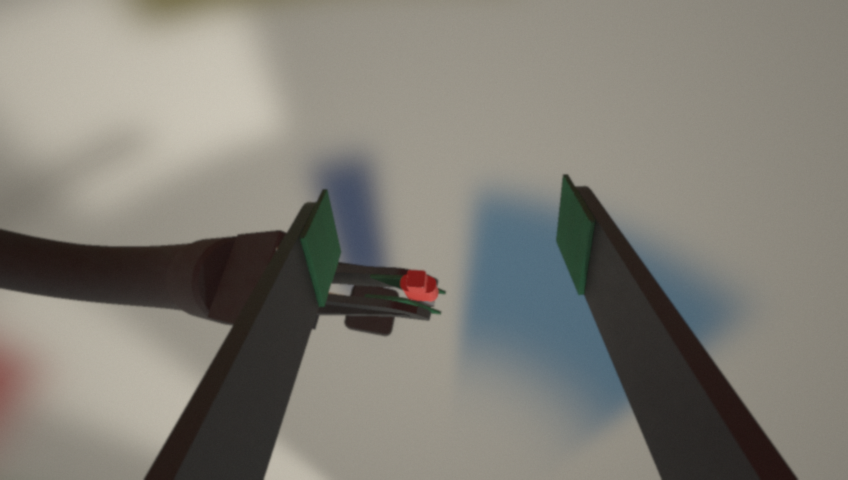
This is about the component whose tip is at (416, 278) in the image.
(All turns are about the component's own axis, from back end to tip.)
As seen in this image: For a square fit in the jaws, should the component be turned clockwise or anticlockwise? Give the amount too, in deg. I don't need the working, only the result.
clockwise, 8°

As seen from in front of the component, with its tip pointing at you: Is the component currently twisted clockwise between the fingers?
no

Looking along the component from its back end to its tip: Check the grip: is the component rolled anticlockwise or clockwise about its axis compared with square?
clockwise

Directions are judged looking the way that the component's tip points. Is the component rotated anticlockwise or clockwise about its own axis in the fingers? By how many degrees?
clockwise, 8°
